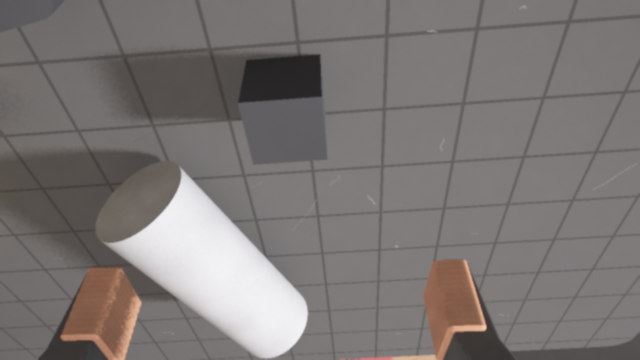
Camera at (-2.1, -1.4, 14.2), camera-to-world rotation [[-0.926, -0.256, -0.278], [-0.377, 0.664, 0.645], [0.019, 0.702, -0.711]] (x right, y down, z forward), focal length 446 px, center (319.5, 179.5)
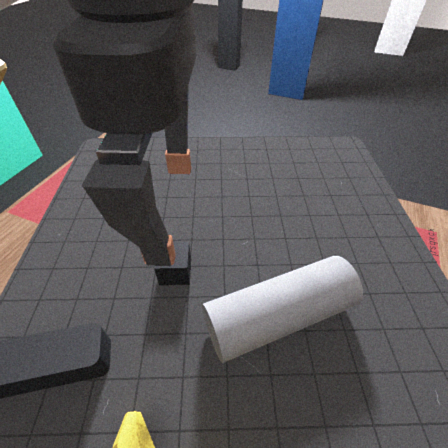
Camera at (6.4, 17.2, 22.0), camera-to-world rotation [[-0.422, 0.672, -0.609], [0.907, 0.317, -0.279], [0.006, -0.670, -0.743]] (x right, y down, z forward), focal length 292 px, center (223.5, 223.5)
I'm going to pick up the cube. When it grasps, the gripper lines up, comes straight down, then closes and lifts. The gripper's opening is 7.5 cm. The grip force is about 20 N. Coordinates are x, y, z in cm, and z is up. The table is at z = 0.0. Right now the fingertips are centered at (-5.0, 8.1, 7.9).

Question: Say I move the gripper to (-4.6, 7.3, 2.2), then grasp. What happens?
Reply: It's held firmly, and lifts cleanly.

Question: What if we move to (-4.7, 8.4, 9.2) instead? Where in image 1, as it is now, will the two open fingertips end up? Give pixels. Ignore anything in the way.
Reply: (102, 337) and (418, 329)

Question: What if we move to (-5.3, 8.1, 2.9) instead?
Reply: (185, 158) and (409, 153)

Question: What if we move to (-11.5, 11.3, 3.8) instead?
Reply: (319, 268) and (503, 264)
